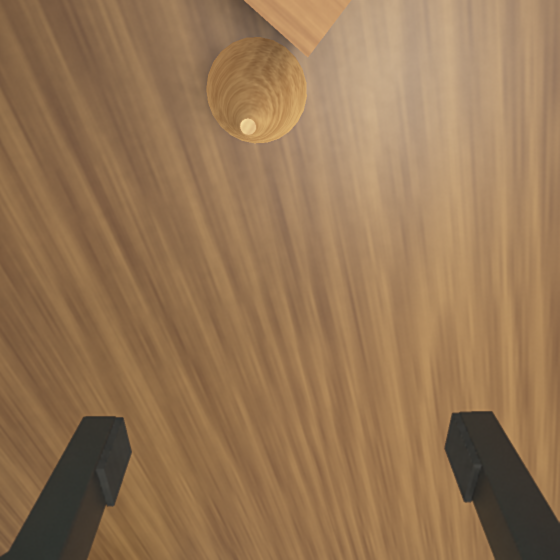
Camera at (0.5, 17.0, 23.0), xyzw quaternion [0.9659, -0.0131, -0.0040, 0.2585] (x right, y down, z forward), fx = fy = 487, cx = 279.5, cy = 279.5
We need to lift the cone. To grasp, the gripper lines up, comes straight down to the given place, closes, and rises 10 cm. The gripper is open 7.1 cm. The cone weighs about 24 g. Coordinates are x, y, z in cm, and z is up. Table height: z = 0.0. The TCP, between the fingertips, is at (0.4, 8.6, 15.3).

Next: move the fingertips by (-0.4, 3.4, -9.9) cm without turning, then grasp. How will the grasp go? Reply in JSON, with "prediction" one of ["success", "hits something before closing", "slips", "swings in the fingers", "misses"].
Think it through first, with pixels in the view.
Open fingertips: (175, 159) and (370, 156)
Their height above the table: 5.5 cm
Way in: clear.
Between the pads: nothing. They close 0.2 cm to the side of it.
Answer: {"prediction": "misses"}

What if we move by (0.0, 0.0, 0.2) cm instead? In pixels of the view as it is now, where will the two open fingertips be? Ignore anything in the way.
(126, 439) and (449, 435)

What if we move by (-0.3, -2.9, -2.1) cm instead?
(156, 448) and (401, 445)

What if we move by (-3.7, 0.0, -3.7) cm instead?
(34, 338) and (279, 335)
